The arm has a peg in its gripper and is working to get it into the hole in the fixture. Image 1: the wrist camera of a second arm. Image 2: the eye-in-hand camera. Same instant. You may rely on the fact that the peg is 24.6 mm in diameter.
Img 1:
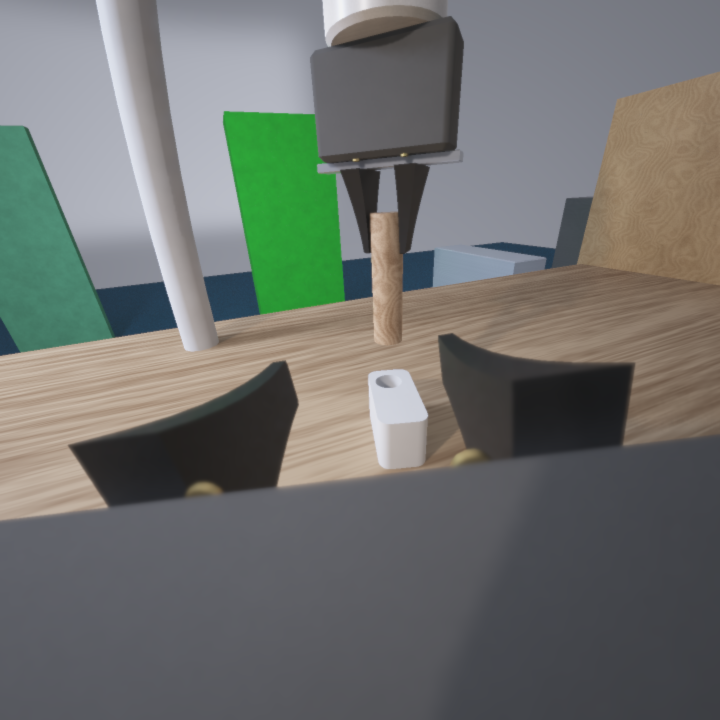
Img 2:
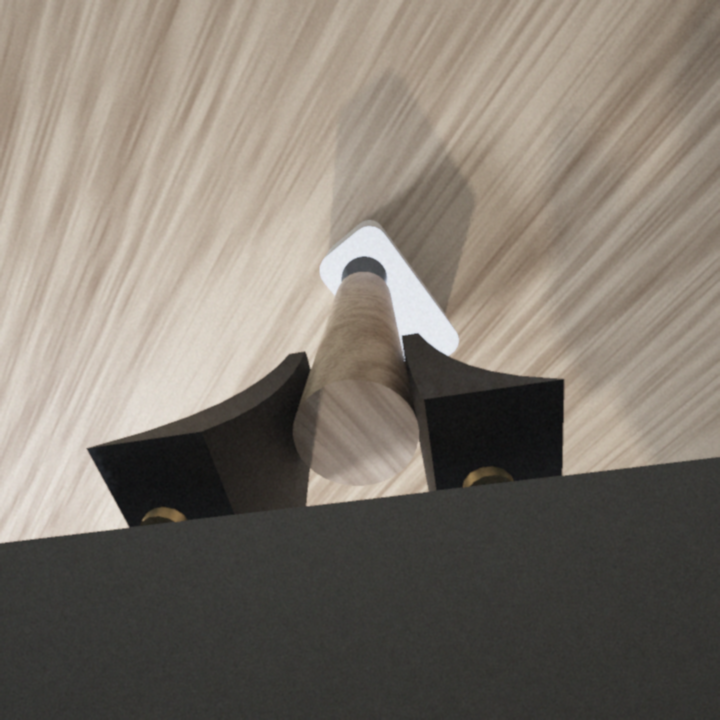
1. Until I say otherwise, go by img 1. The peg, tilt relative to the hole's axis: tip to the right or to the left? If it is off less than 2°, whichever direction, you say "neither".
neither
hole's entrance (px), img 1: x=388, y=381
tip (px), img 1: x=388, y=339
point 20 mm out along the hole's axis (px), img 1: x=388, y=362
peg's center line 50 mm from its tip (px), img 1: x=387, y=283
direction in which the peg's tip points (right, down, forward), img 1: [0.05, 0.89, 0.44]
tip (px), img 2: x=363, y=300
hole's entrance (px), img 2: x=364, y=279
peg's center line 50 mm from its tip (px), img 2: x=361, y=340
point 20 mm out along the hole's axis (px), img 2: x=363, y=288
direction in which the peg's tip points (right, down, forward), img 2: [0.04, -0.39, 0.92]
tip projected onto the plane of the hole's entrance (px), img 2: x=364, y=279
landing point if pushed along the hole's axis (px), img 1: x=388, y=381

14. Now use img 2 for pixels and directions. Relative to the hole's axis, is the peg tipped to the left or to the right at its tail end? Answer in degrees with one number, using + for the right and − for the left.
0
